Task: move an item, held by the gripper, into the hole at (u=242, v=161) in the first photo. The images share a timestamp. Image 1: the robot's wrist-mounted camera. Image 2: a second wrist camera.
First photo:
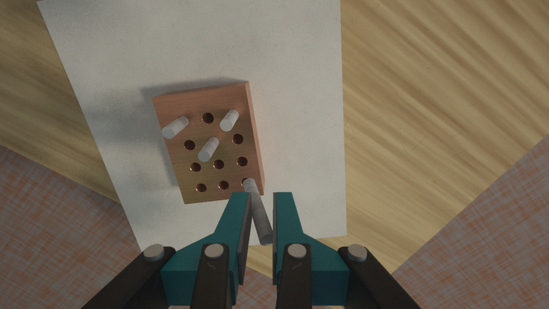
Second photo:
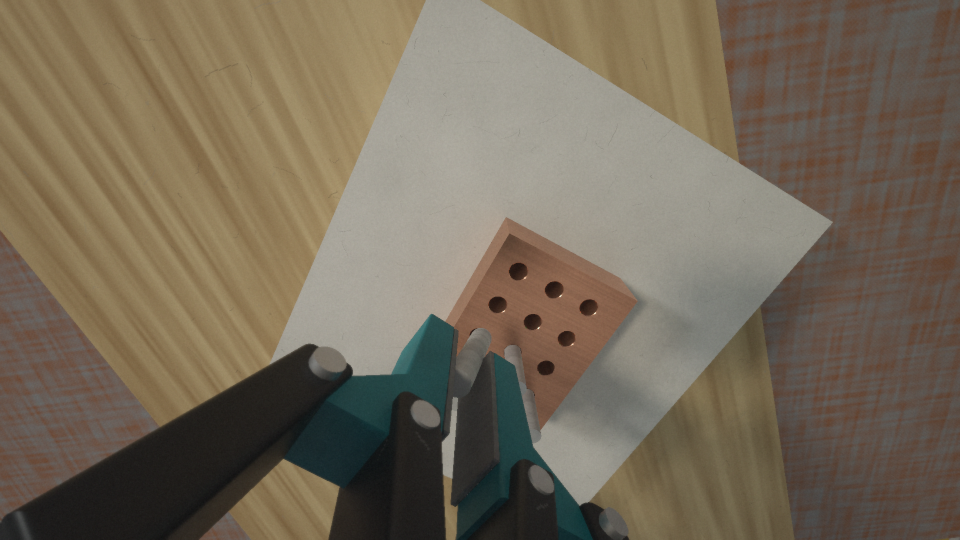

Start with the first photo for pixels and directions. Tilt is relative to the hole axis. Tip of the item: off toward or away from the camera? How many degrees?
Toward, 4°
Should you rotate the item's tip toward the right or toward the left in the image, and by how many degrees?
Toward the right, 17°
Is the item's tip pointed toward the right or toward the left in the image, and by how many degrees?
Toward the left, 17°
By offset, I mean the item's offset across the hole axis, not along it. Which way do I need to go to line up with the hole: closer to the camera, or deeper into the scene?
Deeper into the scene.
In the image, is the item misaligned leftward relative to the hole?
No
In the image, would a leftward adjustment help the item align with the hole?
Yes
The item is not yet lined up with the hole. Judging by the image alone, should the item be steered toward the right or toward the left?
Toward the left
